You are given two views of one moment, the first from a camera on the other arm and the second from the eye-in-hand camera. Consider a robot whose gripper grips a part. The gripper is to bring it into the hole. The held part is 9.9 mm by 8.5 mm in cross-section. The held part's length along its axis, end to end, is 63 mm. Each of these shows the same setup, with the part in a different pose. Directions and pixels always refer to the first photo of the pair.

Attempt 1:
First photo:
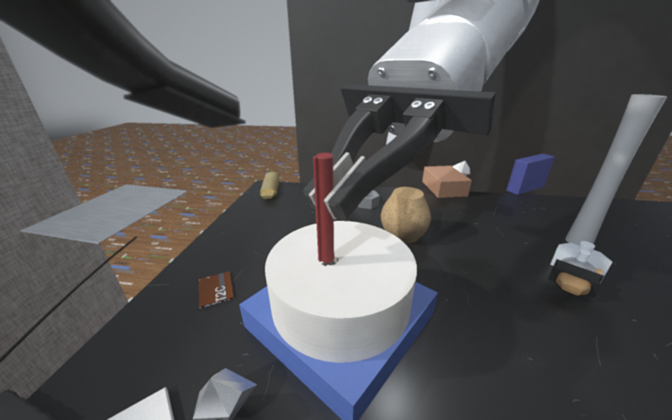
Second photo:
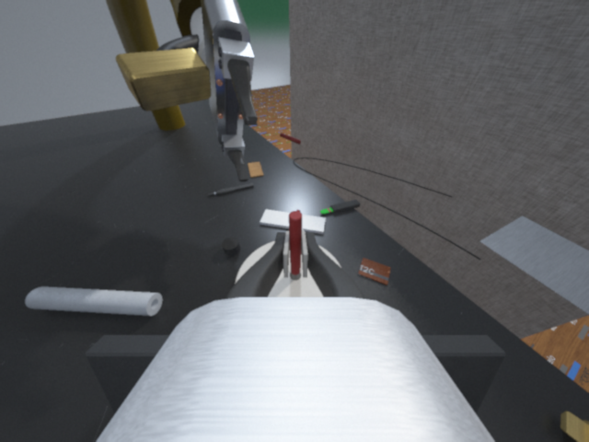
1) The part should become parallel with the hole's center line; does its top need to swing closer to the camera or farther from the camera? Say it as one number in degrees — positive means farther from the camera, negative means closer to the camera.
0
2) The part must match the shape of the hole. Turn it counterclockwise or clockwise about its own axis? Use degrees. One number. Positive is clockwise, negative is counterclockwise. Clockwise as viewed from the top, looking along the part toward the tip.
-21
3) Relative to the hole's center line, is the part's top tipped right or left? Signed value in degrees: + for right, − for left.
0
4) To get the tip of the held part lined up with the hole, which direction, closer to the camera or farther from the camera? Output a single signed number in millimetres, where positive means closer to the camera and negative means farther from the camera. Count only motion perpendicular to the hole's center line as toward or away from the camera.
-2
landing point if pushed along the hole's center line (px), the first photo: x=327, y=262

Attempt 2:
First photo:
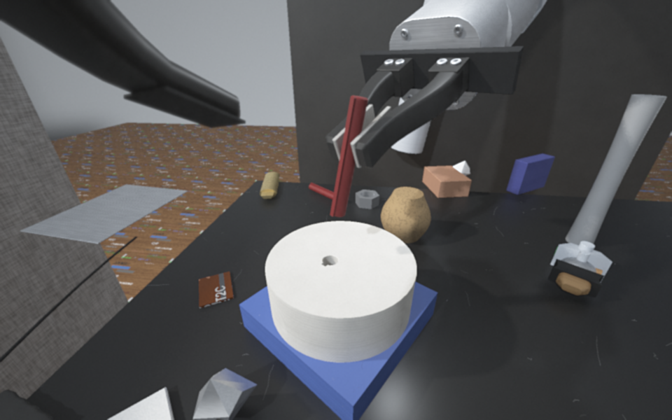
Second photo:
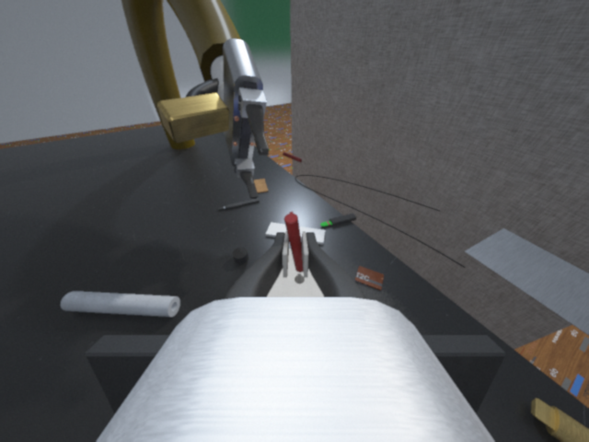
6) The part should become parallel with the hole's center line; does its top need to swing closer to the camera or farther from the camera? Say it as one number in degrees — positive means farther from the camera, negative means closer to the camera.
-2
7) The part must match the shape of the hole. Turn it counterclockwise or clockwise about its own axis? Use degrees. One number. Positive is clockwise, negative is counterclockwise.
0
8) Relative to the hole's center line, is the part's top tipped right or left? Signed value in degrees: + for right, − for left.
10
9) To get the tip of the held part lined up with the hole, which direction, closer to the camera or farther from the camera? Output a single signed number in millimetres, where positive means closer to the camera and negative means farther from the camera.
6
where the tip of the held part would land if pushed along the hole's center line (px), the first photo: x=337, y=254

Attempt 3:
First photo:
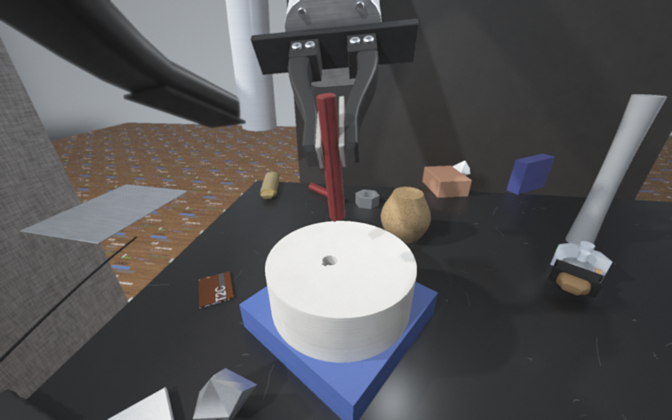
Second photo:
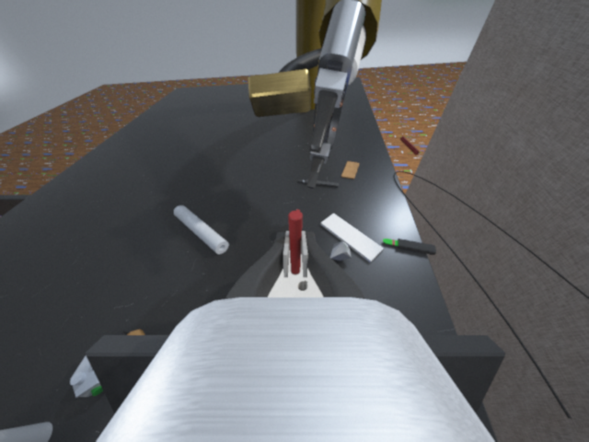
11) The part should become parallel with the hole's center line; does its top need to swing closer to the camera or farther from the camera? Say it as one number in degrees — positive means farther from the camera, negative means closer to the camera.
4
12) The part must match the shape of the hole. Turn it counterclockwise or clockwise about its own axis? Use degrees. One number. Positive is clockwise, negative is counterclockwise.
19
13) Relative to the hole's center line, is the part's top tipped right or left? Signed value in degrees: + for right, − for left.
-4
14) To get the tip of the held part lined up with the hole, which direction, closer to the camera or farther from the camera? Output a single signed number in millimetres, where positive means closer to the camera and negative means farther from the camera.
-1
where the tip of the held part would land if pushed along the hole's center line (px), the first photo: x=337, y=260

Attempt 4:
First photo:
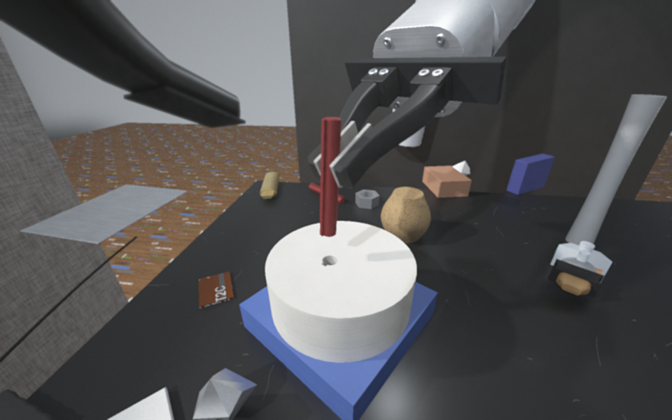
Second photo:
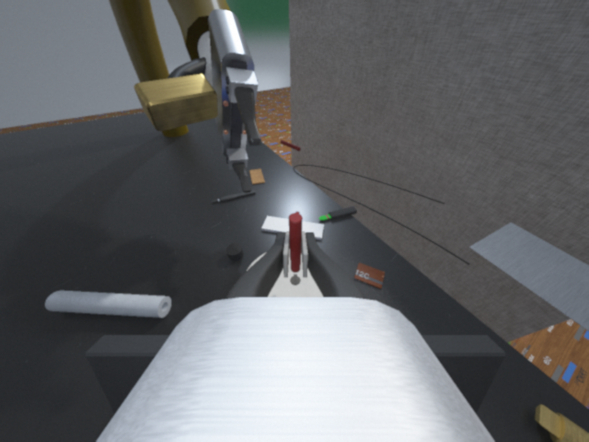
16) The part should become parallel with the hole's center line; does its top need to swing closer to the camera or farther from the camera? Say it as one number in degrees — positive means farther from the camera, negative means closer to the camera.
-3
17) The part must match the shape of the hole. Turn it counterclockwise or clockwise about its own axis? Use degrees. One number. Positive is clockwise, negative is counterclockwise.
-14
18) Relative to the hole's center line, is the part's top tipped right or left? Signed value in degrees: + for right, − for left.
3
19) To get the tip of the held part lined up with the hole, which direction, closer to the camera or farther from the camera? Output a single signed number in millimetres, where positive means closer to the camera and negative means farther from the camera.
0
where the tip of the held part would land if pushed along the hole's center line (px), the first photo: x=329, y=260
